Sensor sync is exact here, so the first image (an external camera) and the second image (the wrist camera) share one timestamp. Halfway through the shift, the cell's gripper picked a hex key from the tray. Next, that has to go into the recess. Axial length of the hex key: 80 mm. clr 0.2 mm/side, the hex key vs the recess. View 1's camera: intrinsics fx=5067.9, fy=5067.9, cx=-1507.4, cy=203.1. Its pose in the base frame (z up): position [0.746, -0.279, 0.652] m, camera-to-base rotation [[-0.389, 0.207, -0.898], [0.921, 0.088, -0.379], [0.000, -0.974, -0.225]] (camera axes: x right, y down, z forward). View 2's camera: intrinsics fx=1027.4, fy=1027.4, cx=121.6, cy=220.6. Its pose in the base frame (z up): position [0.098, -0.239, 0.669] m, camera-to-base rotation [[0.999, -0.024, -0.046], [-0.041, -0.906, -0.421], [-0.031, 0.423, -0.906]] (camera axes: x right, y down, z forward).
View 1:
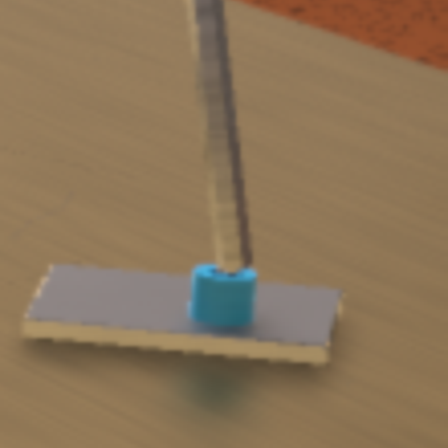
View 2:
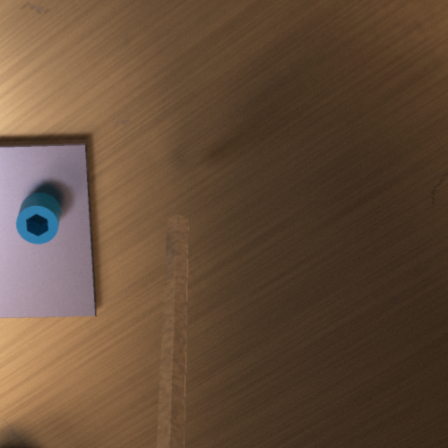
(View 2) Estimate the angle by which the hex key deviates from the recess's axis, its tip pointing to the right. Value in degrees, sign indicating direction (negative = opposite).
+1
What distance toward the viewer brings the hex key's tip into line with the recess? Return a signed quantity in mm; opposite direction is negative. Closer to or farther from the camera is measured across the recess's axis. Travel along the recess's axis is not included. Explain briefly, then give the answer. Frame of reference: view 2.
View 2: tip at [177, 223], recess at [37, 225]
View 1: tip at [235, 269], recess at [225, 272]
Let g be the gap along the axis, d the offset away from view 2's camera, and s the offset to the right in view 2
s ≈ 25.6 mm
In view 2 it looks -6.4 mm out along the axis: 0.44 g + 0.89 d - 0.14 s = -6.4
In view 1 it looks 0.4 mm out along the axis: 0.97 g + 0.05 d - 0.22 s = 0.4
Solving: g = 6.5 mm, d = -6.4 mm
Final answer: -6.4
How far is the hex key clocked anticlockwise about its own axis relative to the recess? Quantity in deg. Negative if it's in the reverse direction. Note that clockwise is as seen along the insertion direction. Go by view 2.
0
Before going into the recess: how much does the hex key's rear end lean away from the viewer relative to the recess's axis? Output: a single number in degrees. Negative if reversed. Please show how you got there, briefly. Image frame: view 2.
If it were straight, the hex key would be seen about 25° from end-on
It's seen about 36° from end-on
Its rear end leans 36 - 25 = 11° away from the viewer, so its tip points toward the viewer
Final answer: +11
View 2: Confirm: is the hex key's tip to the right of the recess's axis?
Yes
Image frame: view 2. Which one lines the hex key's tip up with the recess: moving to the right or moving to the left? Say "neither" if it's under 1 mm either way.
Left
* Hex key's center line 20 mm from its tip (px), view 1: [217, 111]
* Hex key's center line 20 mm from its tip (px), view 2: [175, 294]
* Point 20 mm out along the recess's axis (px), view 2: [24, 275]
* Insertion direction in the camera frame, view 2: [0.03, -0.42, 0.91]
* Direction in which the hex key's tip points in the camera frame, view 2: [0.06, -0.58, 0.81]
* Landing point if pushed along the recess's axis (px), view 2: [177, 208]
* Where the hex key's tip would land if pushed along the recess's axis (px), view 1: [231, 320]
